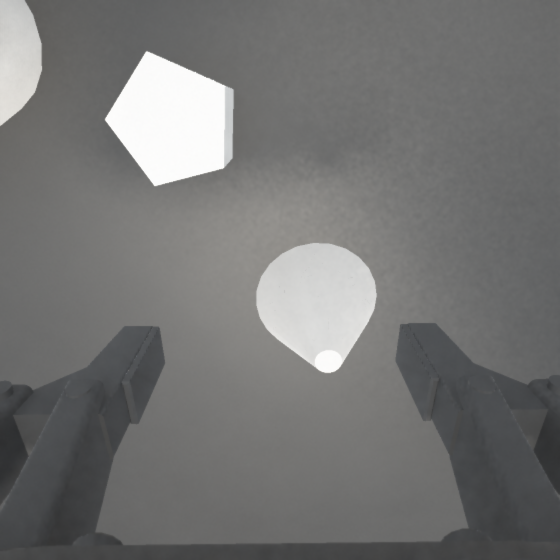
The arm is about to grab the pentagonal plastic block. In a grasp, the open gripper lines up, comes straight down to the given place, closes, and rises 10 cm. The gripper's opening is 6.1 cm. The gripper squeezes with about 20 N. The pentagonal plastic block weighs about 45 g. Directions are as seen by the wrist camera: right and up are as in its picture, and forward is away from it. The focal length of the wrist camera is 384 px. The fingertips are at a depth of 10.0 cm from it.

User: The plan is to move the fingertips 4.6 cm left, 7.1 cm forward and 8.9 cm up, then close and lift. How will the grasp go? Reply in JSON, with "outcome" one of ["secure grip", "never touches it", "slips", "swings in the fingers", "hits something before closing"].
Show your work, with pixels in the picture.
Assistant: Open fingertips: (108, 117) and (244, 116)
Their height above the table: 0.8 cm
Way in: clear.
The fingers overlap it by 2.4 cm from their tips.
Width at the pads: 4.6 cm
Once gripped, the pads press on it head-on.
Weight: about 45 g
Center of mass: (180, 123), 0.4 cm horizontally from the middle of where it's gripped
The pads can hold that.
Answer: {"outcome": "secure grip"}

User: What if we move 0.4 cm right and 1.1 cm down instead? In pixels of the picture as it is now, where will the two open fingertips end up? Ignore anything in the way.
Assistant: (176, 386) and (411, 383)

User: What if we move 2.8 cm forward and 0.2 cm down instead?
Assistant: (188, 335) and (371, 333)
